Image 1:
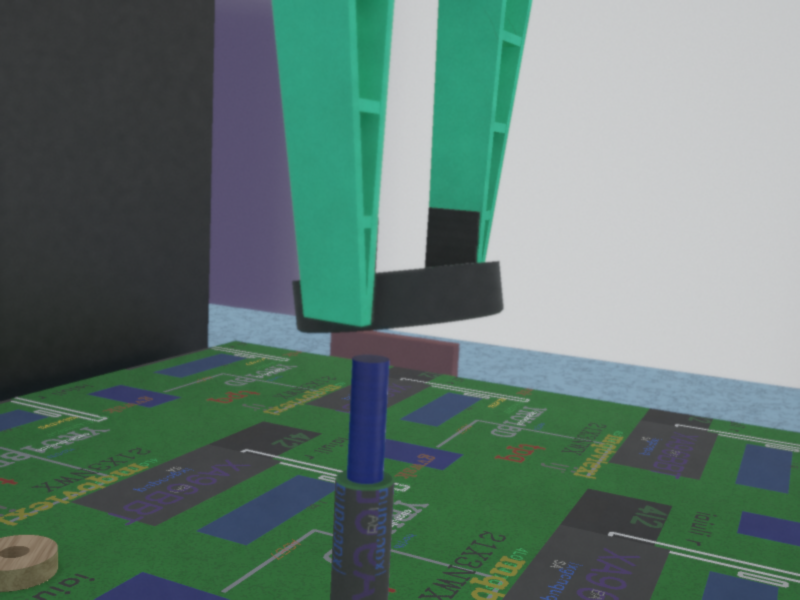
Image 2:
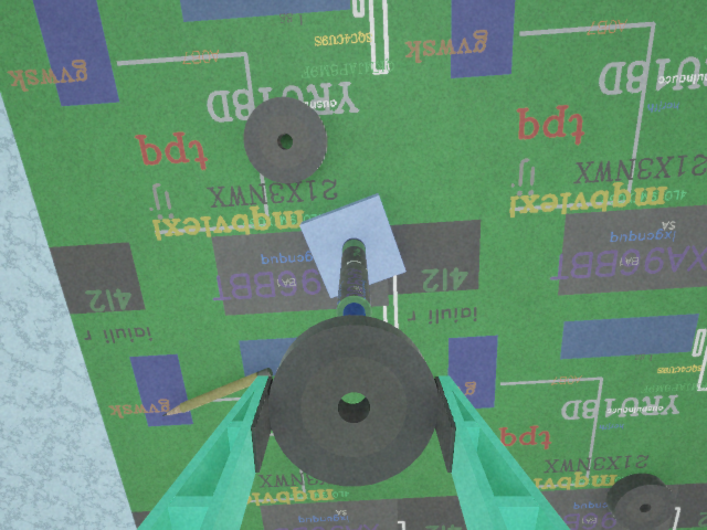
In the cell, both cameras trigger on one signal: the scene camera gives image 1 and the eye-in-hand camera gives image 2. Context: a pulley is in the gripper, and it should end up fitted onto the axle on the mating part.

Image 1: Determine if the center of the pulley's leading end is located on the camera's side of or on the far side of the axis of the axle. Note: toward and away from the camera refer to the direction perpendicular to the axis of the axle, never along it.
Camera's side
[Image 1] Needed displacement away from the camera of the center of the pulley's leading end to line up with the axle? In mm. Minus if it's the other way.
4.7
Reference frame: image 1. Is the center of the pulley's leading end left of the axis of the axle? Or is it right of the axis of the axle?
Right
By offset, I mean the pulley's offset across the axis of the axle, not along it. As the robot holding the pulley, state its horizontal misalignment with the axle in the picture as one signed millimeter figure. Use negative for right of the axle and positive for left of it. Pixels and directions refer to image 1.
-7.2 mm
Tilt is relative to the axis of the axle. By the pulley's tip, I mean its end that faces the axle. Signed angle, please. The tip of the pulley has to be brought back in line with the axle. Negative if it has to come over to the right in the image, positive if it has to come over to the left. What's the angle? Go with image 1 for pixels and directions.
8.6°
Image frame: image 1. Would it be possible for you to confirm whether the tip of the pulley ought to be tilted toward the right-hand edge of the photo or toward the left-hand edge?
It ought to be tilted toward the left-hand edge.
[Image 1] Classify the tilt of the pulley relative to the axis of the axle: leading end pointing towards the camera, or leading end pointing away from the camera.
Towards
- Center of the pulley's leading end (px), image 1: (400, 321)
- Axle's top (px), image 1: (370, 358)
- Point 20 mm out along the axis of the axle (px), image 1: (374, 283)
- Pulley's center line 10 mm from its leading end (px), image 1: (396, 282)
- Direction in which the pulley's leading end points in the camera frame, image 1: [0.10, 0.99, 0.04]
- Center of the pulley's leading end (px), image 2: (352, 389)
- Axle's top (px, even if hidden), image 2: (354, 350)
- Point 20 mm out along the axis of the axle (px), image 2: (354, 383)
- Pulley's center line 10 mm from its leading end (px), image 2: (353, 403)
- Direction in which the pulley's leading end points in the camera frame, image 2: [-0.03, -0.12, 0.99]
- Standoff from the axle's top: 11.3 mm
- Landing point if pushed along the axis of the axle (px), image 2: (352, 371)
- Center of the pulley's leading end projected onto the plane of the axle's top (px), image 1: (398, 364)
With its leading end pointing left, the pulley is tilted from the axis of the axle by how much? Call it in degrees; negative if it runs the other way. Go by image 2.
1.6
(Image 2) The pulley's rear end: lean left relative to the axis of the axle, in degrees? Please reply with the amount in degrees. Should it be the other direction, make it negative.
-1.6
